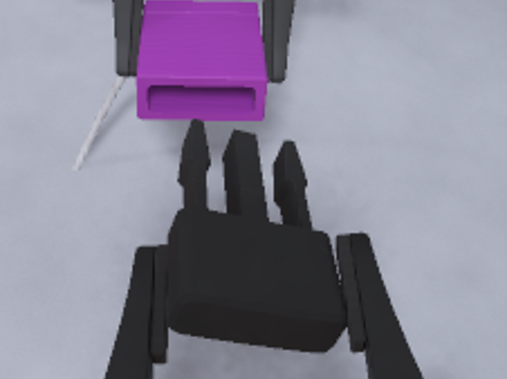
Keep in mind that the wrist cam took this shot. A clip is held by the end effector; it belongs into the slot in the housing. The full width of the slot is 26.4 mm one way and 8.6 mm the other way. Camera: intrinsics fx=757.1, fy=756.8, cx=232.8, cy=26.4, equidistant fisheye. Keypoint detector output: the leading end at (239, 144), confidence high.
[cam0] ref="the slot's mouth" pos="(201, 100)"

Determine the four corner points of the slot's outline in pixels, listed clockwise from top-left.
(147, 84), (256, 87), (254, 114), (147, 112)
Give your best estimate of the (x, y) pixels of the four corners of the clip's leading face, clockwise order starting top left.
(192, 118), (295, 141), (282, 168), (181, 146)
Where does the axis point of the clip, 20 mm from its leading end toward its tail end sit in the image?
(246, 207)
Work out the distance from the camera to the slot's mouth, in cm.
18.6 cm
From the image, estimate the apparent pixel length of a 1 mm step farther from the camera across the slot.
3.2
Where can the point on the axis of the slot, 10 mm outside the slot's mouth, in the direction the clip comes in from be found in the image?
(201, 126)
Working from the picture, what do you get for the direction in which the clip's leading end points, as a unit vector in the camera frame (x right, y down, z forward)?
[-0.06, -0.49, 0.87]
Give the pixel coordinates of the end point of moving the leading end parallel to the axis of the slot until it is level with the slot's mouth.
(234, 74)
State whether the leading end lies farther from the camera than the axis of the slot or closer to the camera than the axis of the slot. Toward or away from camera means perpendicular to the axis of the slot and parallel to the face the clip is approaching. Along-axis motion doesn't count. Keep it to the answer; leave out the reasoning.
closer
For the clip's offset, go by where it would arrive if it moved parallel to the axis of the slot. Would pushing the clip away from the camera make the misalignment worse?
No
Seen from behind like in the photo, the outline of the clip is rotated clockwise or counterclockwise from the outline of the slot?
clockwise
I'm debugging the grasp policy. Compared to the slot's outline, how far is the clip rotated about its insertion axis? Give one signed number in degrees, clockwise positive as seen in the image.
16°
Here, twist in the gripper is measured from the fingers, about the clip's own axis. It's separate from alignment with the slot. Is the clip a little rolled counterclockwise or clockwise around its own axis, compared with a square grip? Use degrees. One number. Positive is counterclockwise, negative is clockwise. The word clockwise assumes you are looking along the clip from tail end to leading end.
-22
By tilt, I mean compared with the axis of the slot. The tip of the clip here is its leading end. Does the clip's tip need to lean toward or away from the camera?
It needs to lean toward the camera.
